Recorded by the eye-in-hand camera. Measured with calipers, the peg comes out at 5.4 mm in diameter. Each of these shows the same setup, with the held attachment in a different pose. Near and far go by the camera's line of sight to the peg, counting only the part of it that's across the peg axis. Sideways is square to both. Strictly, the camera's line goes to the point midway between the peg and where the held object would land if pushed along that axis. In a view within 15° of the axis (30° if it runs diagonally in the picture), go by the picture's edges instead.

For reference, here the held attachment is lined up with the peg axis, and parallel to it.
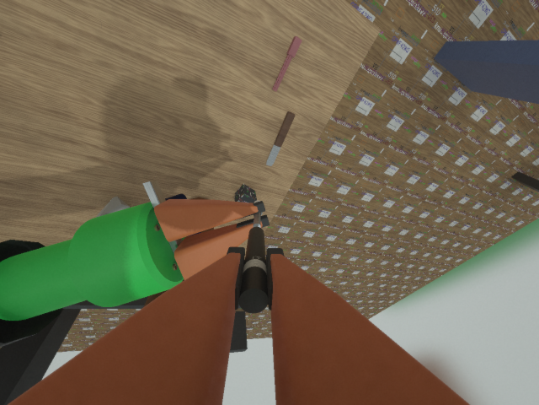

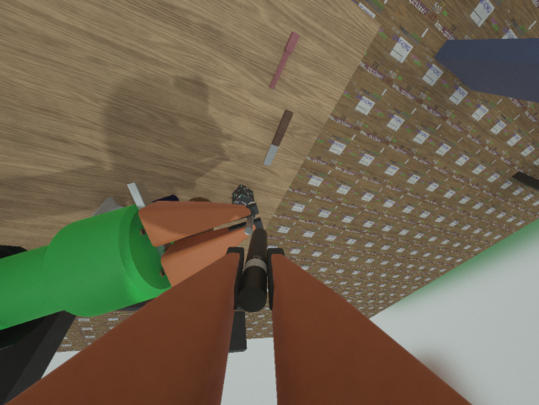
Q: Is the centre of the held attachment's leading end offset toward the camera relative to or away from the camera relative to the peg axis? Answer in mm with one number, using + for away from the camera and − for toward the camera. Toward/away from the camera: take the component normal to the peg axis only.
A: +0.6

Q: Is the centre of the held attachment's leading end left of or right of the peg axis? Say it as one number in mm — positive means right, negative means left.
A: +7.5

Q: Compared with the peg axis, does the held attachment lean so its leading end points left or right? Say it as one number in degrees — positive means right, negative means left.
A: +2.6

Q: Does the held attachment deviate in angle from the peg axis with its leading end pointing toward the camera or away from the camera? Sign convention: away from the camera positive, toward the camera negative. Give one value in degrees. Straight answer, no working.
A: +1.5

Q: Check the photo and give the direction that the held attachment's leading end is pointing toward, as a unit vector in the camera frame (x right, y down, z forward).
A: [-0.01, -0.21, 0.98]

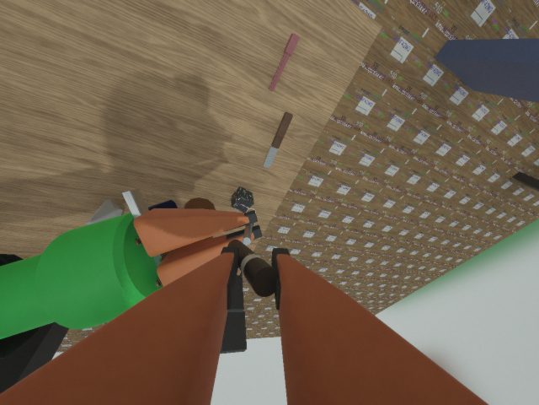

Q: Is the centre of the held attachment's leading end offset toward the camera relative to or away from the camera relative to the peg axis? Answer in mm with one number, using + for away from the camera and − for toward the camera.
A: +4.5

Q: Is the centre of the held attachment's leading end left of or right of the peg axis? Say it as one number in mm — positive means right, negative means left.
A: -6.4

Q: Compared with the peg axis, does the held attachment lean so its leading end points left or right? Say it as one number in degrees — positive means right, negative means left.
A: -14.4

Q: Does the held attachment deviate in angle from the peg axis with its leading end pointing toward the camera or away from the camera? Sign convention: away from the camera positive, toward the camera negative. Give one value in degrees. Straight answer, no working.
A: +18.4

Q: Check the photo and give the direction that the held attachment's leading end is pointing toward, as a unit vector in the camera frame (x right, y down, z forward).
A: [-0.36, 0.02, 0.93]

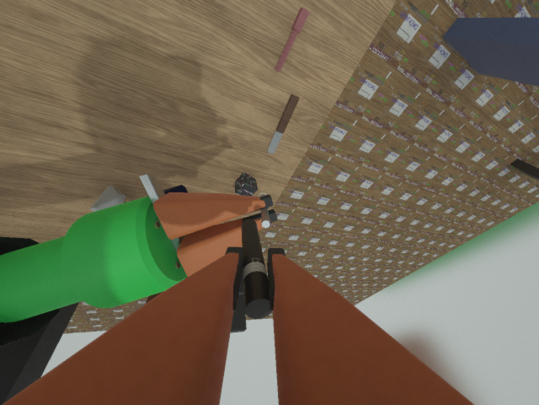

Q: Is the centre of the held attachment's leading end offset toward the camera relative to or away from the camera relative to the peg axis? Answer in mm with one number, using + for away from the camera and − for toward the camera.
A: -0.6

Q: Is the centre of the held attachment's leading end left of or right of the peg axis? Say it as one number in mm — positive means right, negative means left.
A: -10.9

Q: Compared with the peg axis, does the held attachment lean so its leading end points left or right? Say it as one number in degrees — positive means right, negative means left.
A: -5.8

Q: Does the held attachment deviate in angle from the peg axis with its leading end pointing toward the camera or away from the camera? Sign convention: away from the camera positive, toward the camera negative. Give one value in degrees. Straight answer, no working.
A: -5.6

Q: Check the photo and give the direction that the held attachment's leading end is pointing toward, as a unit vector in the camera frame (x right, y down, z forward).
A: [-0.16, -0.39, 0.91]

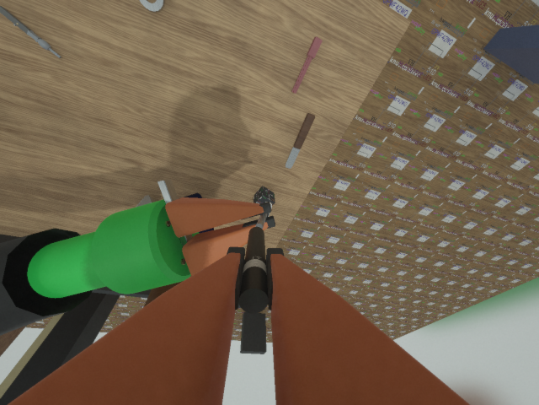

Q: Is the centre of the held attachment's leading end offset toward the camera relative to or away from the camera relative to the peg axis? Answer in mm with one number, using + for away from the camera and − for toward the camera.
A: +0.1

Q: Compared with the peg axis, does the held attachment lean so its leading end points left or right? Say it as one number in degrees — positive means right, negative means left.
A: -7.6

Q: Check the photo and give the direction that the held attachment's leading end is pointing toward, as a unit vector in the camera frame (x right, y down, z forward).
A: [-0.05, -0.23, 0.97]

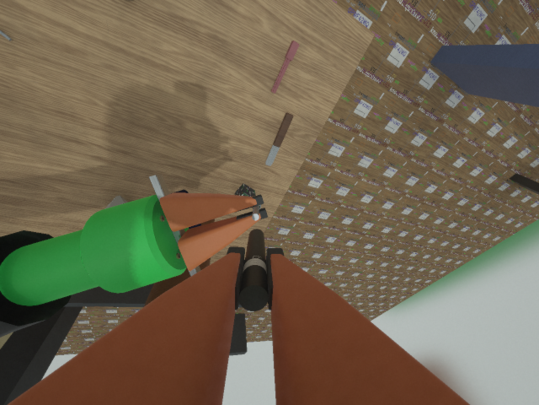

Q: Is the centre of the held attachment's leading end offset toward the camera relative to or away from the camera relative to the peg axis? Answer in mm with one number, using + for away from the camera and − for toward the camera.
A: +5.7

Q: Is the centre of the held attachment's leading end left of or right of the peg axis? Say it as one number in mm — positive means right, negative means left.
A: +1.4

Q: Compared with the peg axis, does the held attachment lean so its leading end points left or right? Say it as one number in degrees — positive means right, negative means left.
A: +0.1

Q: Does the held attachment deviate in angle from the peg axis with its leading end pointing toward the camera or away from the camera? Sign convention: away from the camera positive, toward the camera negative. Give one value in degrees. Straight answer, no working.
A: +1.9

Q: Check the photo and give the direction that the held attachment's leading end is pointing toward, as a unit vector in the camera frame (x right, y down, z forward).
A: [-0.05, -0.19, 0.98]

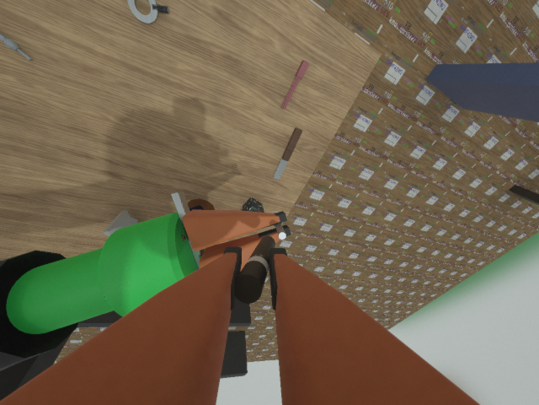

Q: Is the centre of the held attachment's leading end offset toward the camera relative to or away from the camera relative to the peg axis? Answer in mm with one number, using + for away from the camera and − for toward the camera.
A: -2.7

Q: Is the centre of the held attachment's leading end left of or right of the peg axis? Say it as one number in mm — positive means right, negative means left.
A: -11.0

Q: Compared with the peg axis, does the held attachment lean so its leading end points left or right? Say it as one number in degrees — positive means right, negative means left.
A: +7.6

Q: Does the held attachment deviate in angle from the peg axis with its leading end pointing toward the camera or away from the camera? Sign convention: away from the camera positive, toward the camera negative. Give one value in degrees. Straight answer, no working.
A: +8.4

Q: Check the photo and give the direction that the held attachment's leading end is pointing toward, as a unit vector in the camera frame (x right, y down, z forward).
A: [0.11, -0.05, 0.99]

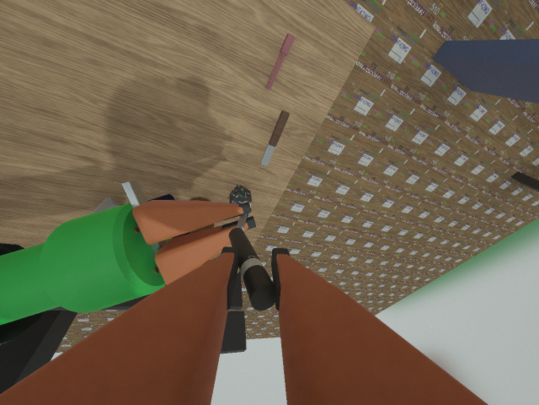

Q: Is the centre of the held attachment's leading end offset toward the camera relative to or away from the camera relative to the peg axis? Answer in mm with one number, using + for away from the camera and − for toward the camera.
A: +0.8

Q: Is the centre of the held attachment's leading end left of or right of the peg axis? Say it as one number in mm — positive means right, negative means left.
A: -1.0

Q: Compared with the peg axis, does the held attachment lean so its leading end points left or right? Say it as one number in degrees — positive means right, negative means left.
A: -15.6

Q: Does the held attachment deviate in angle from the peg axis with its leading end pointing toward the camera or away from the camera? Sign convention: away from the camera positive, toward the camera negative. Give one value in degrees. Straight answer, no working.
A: +5.2

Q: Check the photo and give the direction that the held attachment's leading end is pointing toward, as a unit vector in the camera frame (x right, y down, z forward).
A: [-0.33, -0.22, 0.92]
